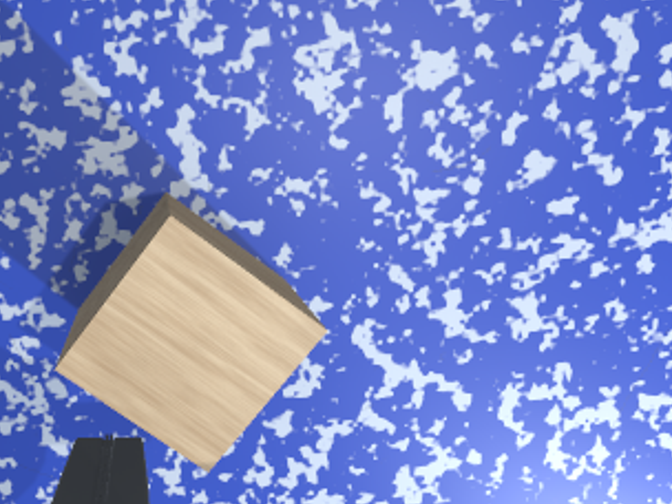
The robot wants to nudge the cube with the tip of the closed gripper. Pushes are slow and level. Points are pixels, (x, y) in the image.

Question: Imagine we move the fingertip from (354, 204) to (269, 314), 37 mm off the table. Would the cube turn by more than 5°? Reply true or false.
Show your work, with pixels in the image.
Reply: In the image, it goes mostly down.
The center of mass is at (185, 318). Projected to the push's height, it's at (188, 337).
The push's line passes right of the center of mass.
Pushing down, right of the center of mass, turns it clockwise.
Answer: true
